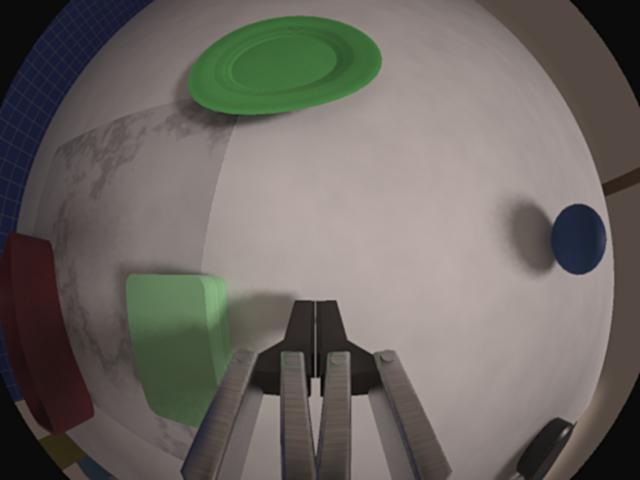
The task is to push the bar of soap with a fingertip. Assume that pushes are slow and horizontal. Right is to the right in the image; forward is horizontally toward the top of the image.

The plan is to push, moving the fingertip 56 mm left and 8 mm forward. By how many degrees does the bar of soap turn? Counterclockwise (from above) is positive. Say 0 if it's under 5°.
27

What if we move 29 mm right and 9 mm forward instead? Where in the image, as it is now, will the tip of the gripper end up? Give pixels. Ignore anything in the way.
[381, 292]
